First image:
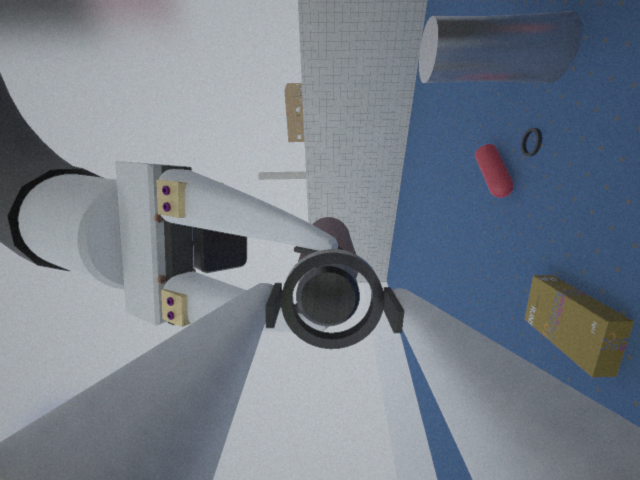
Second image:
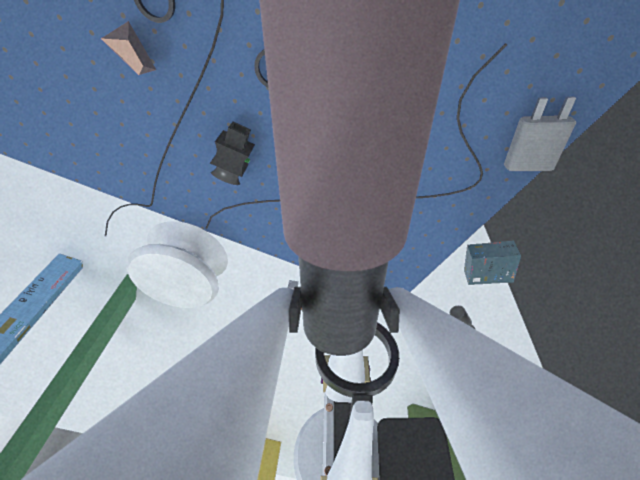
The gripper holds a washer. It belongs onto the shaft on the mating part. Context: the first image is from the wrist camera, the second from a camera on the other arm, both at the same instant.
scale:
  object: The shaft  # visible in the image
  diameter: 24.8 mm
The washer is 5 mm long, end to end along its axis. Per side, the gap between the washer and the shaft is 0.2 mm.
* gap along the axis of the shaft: 17 mm
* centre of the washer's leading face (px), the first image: (332, 296)
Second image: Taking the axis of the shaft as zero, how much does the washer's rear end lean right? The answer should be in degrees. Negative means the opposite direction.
-1
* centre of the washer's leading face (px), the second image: (357, 350)
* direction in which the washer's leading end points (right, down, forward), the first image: [-0.01, -0.24, 0.97]
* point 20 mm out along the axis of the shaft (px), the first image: (327, 322)
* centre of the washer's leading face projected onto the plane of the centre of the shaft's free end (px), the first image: (331, 280)
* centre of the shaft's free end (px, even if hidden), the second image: (339, 326)
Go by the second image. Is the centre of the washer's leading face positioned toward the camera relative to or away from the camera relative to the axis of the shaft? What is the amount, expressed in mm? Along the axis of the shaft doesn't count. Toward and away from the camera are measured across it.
away, 2 mm
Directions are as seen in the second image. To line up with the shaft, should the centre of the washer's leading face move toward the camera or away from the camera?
toward
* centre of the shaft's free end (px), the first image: (327, 298)
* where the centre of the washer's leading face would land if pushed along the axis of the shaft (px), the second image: (360, 324)
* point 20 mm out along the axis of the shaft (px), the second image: (337, 356)
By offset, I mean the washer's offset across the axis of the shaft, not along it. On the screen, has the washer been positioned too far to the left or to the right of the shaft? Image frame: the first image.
It has been positioned too far to the right.
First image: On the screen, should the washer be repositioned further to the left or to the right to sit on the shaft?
It should be repositioned further to the left.
